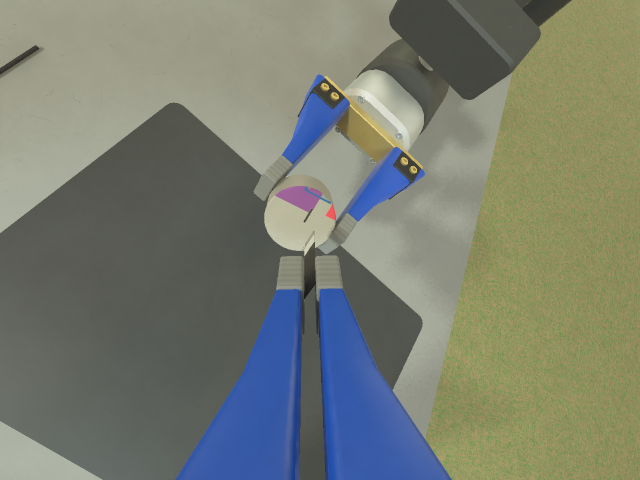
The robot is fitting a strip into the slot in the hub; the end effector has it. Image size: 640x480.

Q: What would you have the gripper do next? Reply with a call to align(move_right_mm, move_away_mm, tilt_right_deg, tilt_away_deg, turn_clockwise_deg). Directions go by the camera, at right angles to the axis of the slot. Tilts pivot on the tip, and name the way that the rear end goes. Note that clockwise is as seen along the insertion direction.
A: align(-0.1, 0.0, 1, 0, 0)

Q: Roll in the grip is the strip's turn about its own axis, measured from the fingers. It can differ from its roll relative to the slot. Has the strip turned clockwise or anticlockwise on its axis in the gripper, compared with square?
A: Clockwise
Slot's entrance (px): [308, 216]
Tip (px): [309, 237]
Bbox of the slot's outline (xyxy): [303, 208, 313, 223]
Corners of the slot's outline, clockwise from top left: [311, 208], [313, 209], [305, 223], [303, 222]
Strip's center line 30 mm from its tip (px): [309, 278]
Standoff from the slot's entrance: 22.7 mm
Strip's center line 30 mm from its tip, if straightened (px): [311, 278]
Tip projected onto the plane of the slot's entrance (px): [308, 215]
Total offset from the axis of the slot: 0.1 mm
